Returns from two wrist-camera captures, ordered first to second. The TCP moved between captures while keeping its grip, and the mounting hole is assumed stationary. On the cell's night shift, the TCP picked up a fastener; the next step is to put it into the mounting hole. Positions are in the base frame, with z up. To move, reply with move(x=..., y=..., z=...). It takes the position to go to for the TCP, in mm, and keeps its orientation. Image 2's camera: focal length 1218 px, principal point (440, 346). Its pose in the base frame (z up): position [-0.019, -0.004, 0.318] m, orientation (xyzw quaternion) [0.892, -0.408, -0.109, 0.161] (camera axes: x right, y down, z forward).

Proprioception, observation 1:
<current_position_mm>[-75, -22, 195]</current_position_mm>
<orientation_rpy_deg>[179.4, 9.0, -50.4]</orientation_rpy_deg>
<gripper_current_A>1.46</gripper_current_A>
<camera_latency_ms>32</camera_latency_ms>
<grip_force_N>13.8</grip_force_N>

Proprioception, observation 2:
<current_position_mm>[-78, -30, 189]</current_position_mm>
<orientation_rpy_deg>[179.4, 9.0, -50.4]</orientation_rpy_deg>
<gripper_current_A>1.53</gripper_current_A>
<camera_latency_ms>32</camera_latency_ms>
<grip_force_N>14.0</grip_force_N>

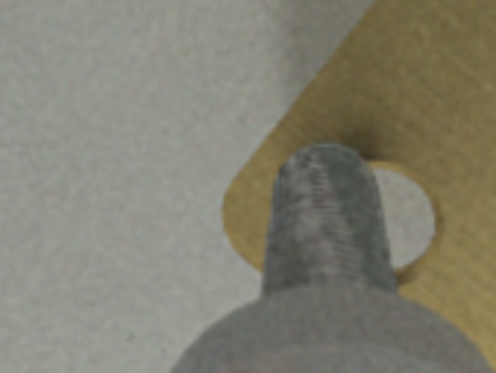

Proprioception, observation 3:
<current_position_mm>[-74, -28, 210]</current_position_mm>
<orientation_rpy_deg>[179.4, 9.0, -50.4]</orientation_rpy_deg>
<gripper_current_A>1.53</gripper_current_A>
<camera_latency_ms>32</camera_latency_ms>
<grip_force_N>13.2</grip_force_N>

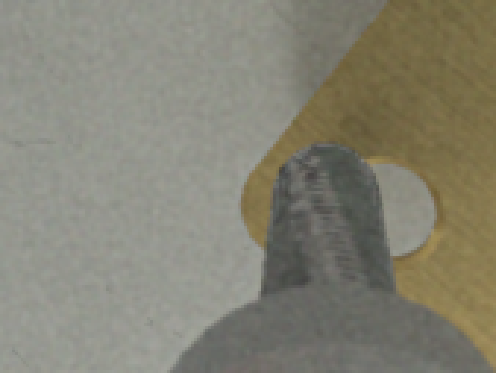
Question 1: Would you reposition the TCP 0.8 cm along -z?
move(x=-74, y=-28, z=202)

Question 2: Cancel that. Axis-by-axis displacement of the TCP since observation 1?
[1, -6, 15]
